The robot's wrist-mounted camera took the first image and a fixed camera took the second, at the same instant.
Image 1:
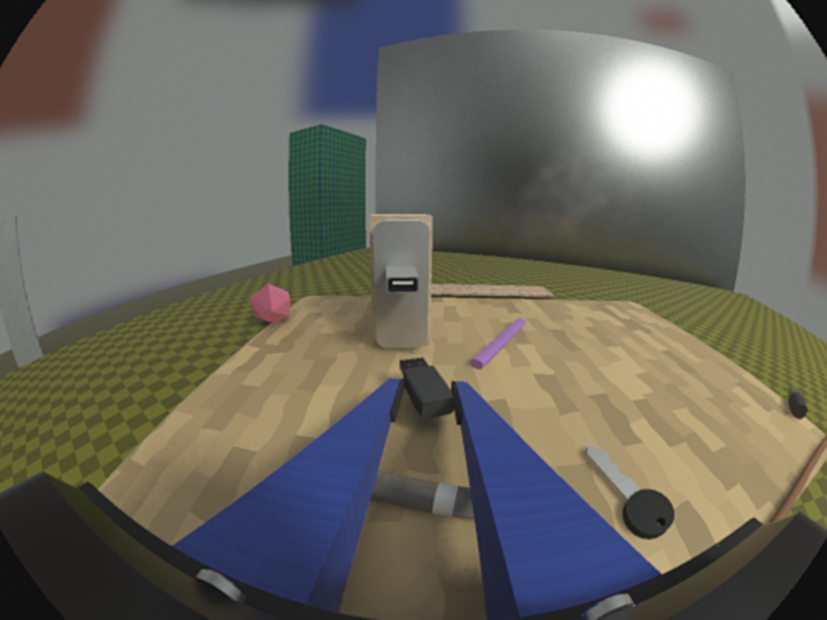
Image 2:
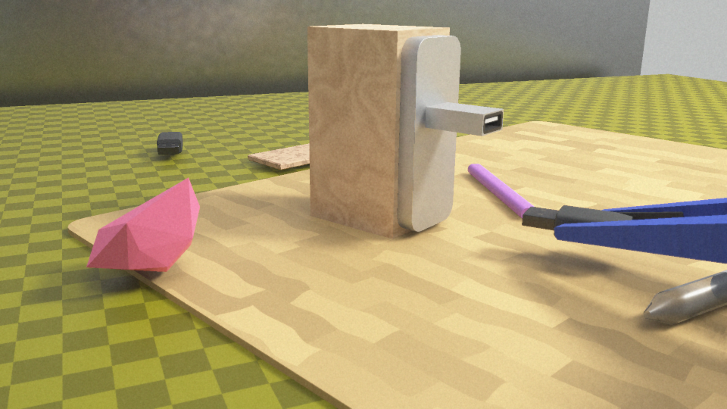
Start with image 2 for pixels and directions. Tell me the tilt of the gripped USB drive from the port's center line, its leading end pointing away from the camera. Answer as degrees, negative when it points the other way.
-11

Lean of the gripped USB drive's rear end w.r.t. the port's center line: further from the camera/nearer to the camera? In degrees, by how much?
Further, 11°

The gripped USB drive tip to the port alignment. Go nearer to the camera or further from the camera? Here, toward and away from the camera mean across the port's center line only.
Nearer

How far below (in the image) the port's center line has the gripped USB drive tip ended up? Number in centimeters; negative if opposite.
3.20

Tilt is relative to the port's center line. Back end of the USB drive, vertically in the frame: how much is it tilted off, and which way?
3°, up

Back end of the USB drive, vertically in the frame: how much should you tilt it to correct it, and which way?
3°, down

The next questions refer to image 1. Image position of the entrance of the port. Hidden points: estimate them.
(402, 284)

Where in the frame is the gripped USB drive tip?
(411, 362)

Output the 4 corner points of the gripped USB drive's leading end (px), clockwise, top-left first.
(398, 359), (423, 356), (423, 365), (399, 368)

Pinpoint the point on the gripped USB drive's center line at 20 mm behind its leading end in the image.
(424, 385)

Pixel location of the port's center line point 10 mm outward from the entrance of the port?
(403, 290)

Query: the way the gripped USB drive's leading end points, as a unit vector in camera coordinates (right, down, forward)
[-0.29, -0.29, 0.91]

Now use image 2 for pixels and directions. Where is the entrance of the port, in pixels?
(493, 122)

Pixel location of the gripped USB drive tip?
(526, 215)

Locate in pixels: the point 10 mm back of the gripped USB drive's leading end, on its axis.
(552, 219)

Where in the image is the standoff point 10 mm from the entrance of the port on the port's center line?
(517, 125)

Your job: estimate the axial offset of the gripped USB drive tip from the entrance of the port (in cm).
1.48 cm

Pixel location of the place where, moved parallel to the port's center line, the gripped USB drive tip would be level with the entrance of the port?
(491, 207)

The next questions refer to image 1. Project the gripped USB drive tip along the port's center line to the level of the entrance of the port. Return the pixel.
(409, 348)
